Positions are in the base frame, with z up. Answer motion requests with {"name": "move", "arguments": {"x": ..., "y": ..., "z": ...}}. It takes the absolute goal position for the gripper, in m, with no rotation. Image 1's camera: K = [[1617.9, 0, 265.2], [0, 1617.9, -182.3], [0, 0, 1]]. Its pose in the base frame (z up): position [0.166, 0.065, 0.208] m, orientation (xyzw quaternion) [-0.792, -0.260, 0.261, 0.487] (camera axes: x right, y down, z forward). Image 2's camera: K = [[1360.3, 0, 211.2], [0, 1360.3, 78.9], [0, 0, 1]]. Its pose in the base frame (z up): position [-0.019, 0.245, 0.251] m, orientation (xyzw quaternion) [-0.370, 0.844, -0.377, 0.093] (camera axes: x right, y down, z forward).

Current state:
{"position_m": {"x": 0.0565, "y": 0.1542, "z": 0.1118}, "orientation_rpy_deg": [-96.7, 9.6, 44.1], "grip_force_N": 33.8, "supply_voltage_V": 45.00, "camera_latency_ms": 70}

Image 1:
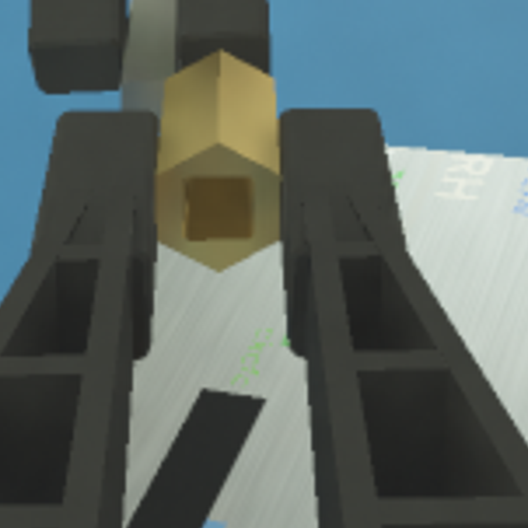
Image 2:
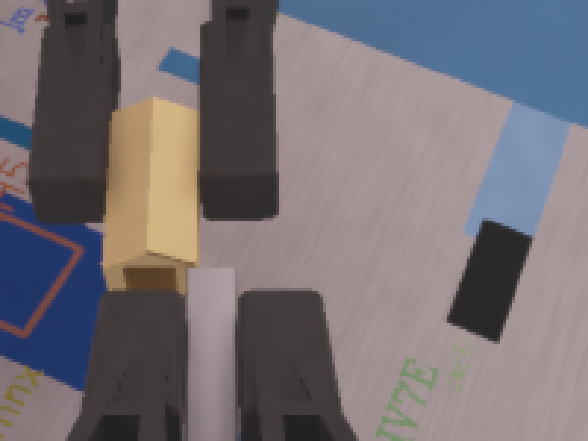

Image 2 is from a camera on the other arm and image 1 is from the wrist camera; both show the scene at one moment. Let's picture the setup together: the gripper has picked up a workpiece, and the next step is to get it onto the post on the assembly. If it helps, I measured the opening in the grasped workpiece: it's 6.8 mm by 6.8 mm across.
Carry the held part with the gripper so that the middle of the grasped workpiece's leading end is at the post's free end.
{"name": "move", "arguments": {"x": 0.0507, "y": 0.1492, "z": 0.1130}}

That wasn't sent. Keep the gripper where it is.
{"name": "move", "arguments": {"x": 0.0565, "y": 0.1542, "z": 0.1118}}
